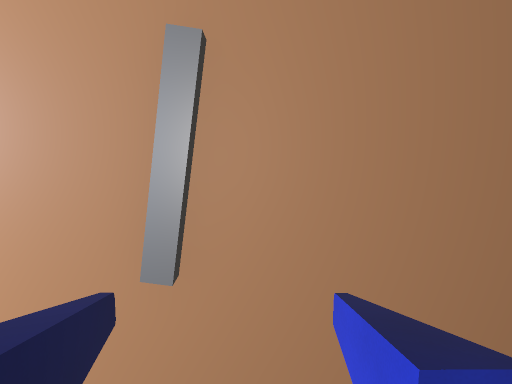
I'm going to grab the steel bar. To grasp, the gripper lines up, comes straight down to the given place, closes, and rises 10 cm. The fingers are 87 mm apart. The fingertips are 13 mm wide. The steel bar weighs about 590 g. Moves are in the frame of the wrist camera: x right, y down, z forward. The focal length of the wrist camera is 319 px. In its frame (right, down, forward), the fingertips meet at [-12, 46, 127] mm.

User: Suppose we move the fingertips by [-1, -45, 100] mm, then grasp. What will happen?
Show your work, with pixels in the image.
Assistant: Open fingertips: [175, 193] and [297, 194]
Their height above the table: 6 mm
Way in: a finger hits the steel bar at [171, 203].
Answer: A finger hits the steel bar on the way in.
